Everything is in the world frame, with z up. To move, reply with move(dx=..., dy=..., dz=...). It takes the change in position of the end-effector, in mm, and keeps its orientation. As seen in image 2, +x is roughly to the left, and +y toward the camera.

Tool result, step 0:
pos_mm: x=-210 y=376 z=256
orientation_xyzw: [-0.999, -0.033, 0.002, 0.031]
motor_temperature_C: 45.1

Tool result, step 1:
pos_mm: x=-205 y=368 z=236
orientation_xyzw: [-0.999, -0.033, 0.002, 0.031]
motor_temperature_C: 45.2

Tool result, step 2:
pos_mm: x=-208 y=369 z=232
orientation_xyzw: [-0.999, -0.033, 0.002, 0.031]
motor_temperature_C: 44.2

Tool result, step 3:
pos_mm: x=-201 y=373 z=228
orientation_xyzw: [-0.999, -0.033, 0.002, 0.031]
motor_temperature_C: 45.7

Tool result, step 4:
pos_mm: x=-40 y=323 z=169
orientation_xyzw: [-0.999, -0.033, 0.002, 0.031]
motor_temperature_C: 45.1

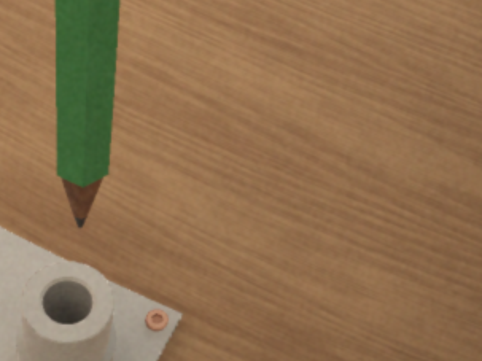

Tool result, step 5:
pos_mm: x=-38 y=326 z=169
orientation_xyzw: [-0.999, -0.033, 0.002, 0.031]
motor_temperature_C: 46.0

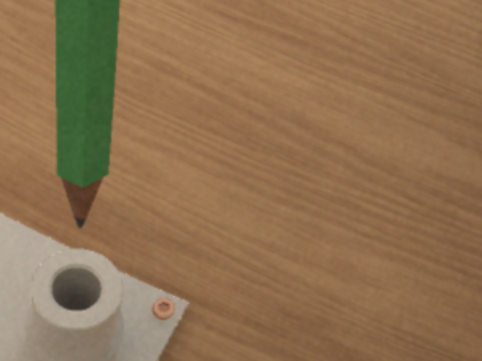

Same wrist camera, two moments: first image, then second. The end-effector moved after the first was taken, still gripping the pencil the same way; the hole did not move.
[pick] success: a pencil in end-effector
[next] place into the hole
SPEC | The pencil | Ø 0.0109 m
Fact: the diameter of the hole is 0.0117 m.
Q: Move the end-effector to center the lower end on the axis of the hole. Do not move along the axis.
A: move(dx=0, dy=0, dz=0)

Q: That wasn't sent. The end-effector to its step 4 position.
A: move(dx=-2, dy=-3, dz=0)

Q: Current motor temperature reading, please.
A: 46.0 C
